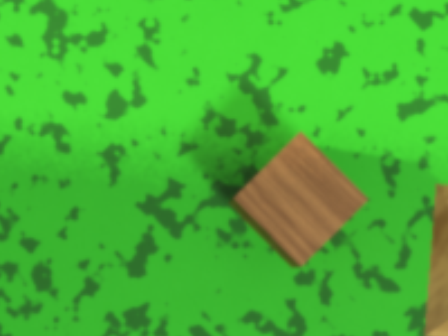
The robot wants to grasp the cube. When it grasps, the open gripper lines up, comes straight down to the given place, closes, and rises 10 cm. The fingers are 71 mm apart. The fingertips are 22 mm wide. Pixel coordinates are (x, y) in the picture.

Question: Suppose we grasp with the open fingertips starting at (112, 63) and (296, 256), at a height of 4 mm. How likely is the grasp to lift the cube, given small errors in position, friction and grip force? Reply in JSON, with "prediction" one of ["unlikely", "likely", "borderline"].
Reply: {"prediction": "borderline"}
